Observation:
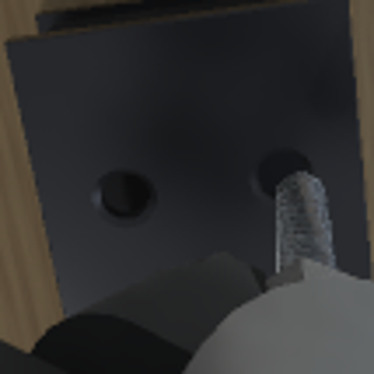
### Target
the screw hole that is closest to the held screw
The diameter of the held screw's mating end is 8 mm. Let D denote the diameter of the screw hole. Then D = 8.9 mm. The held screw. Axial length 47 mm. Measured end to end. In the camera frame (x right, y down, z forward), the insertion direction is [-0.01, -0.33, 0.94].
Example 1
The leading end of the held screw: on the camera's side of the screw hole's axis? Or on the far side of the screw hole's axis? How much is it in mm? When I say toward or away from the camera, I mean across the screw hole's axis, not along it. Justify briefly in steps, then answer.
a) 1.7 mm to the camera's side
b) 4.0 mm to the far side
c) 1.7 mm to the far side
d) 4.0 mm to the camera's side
Leading end at (300, 195), screw hole at (281, 178)
Gap along the axis ≈ 14.3 mm
Pushed straight in, it lands at (292, 166)
Its miss has a component of 9.0 px towards the camera
Scale that way ≈ 5.32 px/mm
Offset = 9.0 / 5.32 = 1.7 mm
=> a

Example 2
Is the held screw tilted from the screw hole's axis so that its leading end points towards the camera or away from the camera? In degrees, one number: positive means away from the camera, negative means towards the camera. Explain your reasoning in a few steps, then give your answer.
Leading end at (300, 195)
30 mm back along its center line: (306, 275)
If it were straight, that would be at (323, 278)
The difference has a component of 6.7 px towards the camera
At about 6.99 px/mm, that's 6.7 / 6.99 = 1.0 mm
Its tail end leans asin(1.0 / 30) = 2° that way, so its leading end points away from the camera
=> 2

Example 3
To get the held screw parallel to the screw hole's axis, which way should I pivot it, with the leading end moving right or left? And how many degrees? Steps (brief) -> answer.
Leading end at (300, 195)
30 mm back along its center line: (306, 275)
If it were straight, that would be at (323, 278)
The difference has a component of 16.1 px left
At about 7.8 px/mm, that's 16.1 / 7.8 = 2.1 mm
Its tail end leans asin(2.1 / 30) = 4° that way, so its leading end points right
=> Left, 4°

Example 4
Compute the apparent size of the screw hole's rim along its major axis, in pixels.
50 px

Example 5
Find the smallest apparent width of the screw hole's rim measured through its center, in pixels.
47 px

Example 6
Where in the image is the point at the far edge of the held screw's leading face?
(306, 216)

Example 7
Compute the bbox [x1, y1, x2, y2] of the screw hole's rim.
[256, 154, 307, 201]

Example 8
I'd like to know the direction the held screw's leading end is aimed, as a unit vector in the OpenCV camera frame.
[0.06, -0.32, 0.95]

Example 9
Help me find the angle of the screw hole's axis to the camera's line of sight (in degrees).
20°
